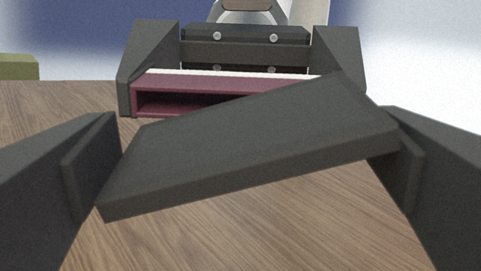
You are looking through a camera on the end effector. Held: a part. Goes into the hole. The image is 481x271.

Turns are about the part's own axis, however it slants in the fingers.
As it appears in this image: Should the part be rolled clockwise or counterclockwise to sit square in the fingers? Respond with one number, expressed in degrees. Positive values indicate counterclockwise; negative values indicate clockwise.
-15
